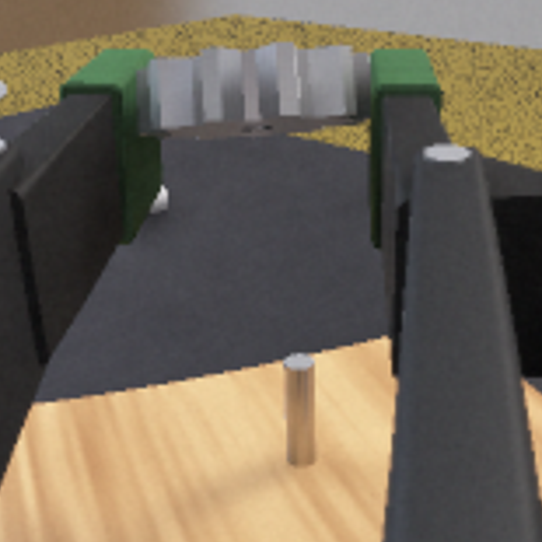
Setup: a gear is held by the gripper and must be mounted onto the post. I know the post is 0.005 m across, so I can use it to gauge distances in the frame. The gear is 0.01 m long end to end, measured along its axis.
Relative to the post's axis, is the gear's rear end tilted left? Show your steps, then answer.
Lower end at [257, 128]
10 mm back along its center line: [252, 62]
If it were straight, that would be at [255, 63]
The difference has a component of 3.5 px left
At about 6.69 px/mm, that's 3.5 / 6.69 = 0.5 mm
Its rear end leans asin(0.5 / 10) = 3° that way, so its lower end points right
Answer: Yes
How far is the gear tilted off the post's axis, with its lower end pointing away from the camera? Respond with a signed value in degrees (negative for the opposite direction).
-21
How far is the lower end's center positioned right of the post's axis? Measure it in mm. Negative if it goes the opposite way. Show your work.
Lower end at [257, 128], post at [299, 361]
Gap along the axis ≈ 40.3 mm
Pushed straight on, it lands at [265, 359]
Its miss has a component of 33.6 px left
Scale that way ≈ 6.05 px/mm
Offset = 33.6 / 6.05 = 5.6 mm
Answer: -5.6
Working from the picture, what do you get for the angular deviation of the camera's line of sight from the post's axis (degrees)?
58°
